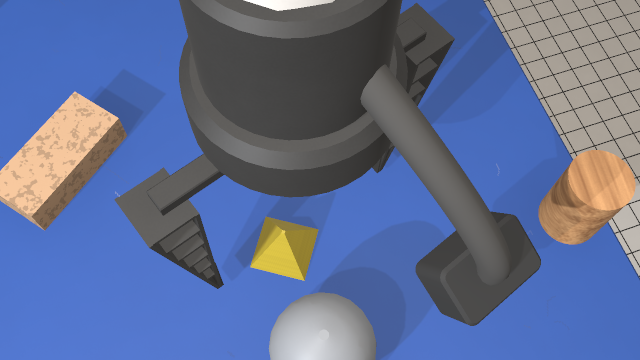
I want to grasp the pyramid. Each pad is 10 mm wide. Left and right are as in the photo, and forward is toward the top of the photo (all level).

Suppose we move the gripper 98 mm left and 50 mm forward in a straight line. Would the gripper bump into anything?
Yes
